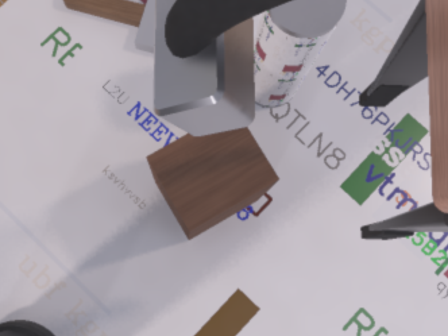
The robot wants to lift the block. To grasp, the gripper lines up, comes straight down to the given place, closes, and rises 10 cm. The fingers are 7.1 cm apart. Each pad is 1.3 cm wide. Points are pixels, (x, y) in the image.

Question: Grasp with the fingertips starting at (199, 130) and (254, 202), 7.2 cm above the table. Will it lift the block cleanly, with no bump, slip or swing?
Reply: Yes
